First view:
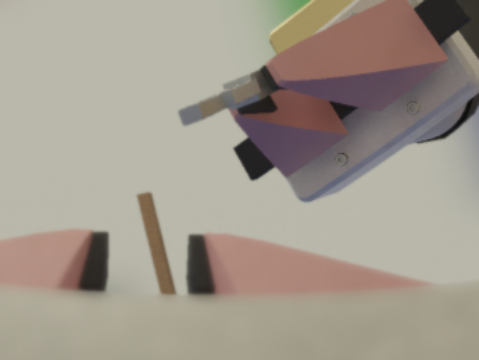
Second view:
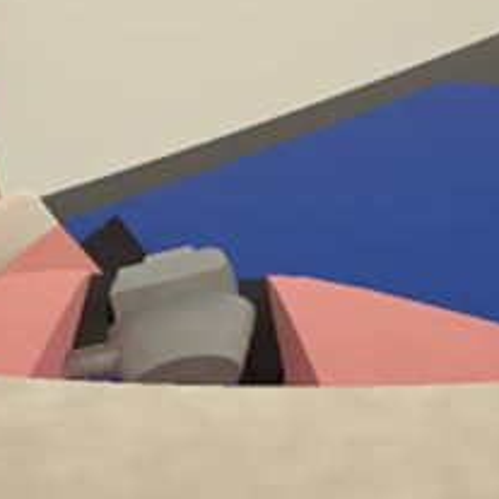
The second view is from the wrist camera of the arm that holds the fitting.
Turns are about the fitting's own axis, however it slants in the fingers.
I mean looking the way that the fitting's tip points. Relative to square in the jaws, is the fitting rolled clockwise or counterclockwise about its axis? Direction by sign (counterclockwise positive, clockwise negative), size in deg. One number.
15

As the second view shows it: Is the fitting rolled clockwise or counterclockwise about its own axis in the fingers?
counterclockwise

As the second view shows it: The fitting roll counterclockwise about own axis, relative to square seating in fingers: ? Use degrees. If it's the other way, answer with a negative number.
15

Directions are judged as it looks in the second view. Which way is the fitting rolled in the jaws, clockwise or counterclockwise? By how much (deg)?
counterclockwise, 15°
